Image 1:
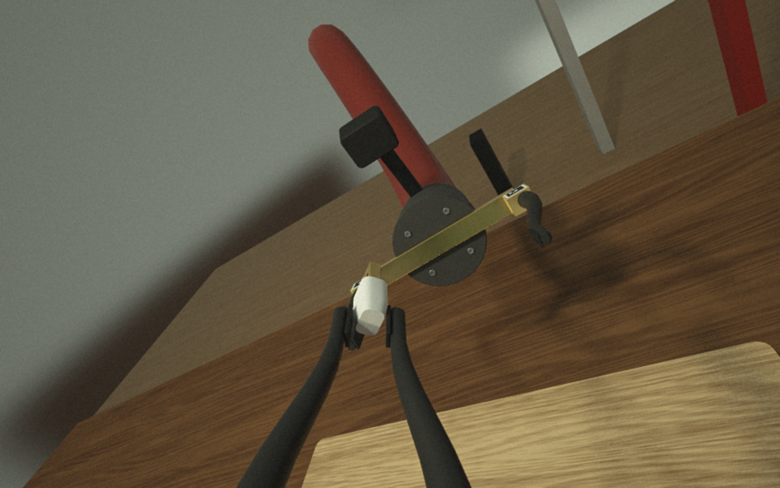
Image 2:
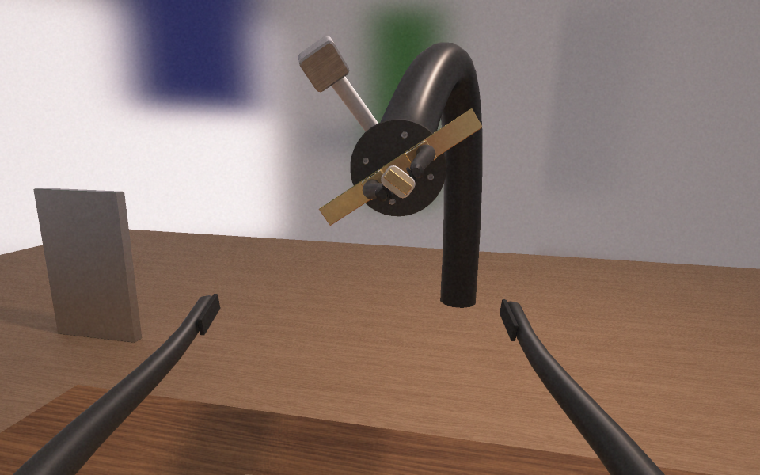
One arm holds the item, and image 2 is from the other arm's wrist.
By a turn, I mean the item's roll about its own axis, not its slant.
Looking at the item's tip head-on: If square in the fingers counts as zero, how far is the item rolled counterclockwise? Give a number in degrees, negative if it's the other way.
19.9
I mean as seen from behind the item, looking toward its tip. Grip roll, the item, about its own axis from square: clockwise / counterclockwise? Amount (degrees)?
Clockwise, 19.9°
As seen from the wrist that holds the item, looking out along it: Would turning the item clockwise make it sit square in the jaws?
No
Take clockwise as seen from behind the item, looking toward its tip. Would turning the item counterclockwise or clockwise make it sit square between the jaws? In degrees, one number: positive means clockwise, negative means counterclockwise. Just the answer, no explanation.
-19.9
